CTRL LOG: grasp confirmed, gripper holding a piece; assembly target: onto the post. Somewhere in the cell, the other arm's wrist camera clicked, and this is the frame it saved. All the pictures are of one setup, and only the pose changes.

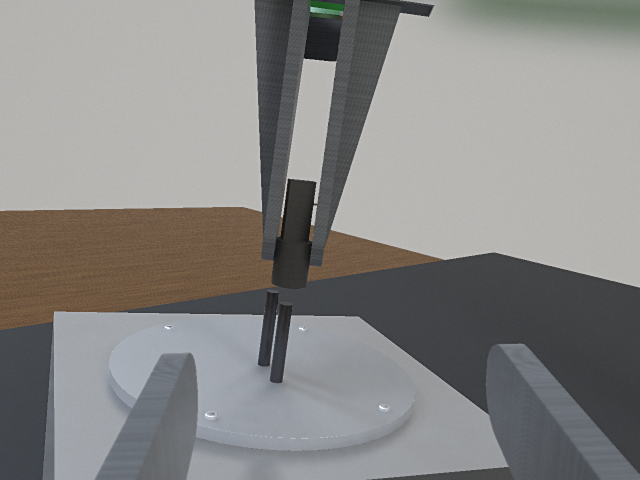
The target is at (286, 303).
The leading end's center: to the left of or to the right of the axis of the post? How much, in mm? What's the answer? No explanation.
0.0 mm
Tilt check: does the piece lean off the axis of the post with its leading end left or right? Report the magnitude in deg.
0°
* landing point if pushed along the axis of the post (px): (286, 303)
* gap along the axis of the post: 8.3 mm

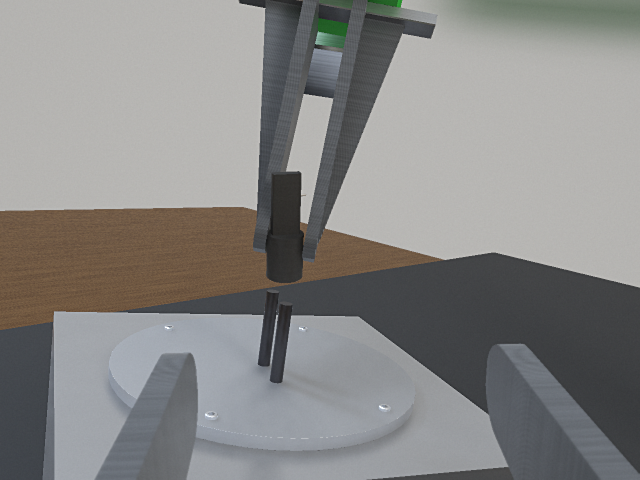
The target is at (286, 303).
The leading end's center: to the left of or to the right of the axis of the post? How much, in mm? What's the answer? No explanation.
2.2 mm left
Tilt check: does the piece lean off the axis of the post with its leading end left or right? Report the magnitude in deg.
6° right
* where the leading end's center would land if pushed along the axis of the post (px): (280, 304)
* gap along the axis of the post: 12.1 mm

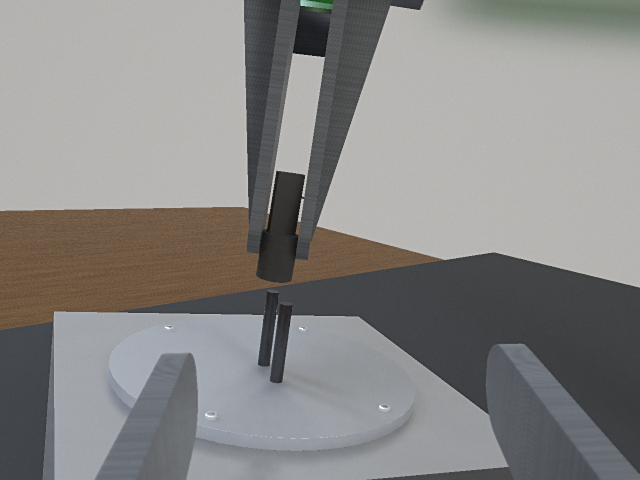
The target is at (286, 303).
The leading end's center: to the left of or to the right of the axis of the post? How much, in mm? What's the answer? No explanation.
6.4 mm left
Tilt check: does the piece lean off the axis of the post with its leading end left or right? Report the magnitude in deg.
2° left
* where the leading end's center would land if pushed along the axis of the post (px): (270, 303)
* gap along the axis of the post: 10.9 mm

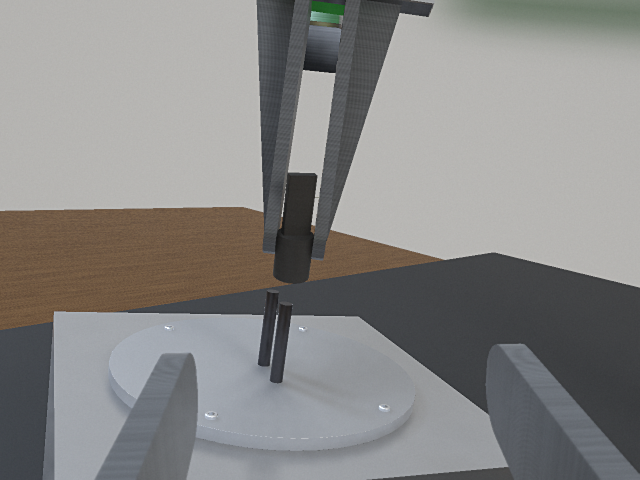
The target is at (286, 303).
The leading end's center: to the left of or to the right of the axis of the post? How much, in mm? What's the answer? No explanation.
0.4 mm right
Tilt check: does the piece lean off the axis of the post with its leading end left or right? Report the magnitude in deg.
1° right
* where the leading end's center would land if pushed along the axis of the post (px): (286, 305)
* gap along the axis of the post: 12.5 mm

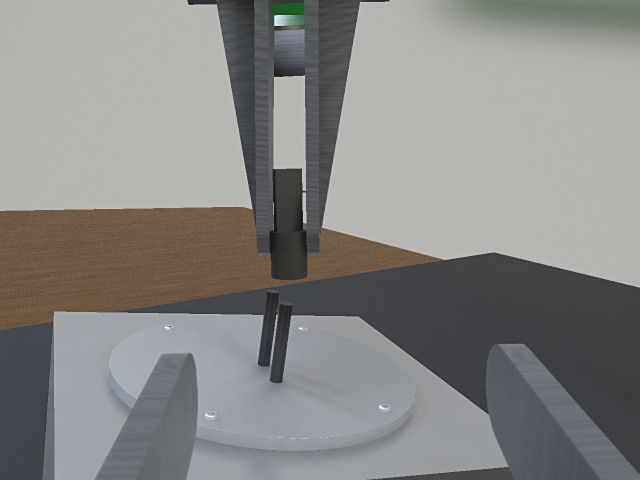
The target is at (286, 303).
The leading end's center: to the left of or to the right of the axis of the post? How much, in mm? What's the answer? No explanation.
0.1 mm left
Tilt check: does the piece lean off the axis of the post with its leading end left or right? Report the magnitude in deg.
9° right
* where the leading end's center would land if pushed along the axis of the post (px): (285, 307)
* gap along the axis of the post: 12.9 mm

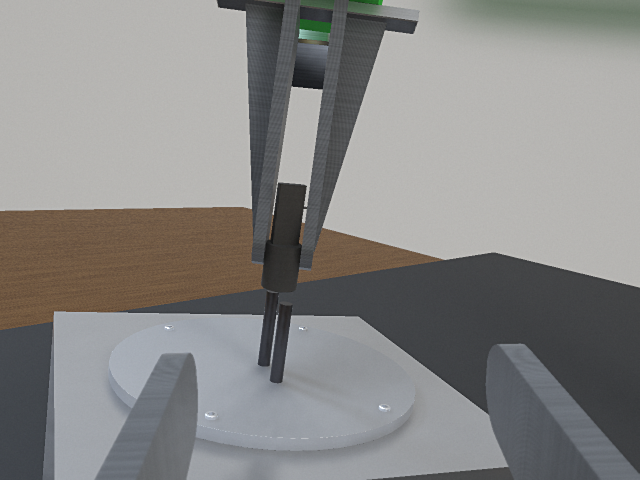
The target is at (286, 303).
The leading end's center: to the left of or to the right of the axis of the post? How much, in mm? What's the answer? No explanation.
4.0 mm left
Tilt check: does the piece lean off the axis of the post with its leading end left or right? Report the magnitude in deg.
0°
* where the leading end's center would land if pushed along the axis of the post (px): (276, 302)
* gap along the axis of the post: 6.6 mm

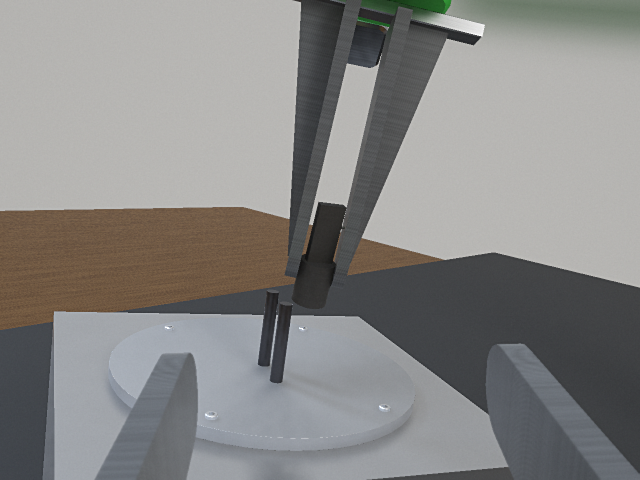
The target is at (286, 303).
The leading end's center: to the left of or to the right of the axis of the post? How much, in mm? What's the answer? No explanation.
9.0 mm right
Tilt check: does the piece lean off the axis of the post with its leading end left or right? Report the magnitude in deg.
6° left
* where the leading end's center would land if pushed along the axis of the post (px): (307, 304)
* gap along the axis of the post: 1.4 mm

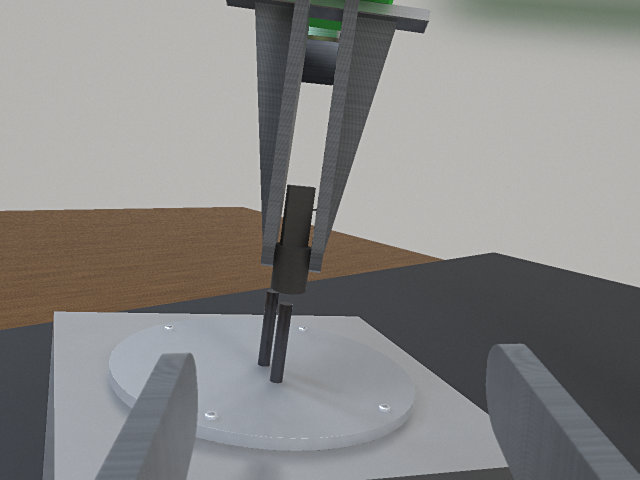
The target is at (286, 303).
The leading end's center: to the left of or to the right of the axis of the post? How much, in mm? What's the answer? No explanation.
0.0 mm
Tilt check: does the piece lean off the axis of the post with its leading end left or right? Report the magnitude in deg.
0°
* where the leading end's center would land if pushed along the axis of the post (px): (286, 303)
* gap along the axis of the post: 5.9 mm
